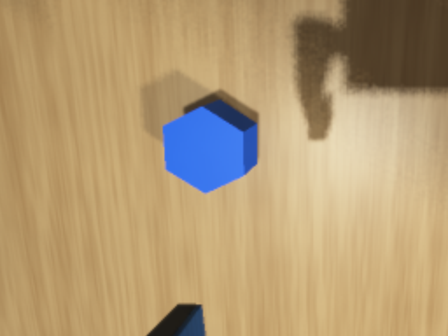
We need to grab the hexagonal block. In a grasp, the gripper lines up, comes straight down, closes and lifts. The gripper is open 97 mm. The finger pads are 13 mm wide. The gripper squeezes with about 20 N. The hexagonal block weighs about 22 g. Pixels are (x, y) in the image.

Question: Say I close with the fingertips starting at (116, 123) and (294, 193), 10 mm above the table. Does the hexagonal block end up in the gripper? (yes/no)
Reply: yes
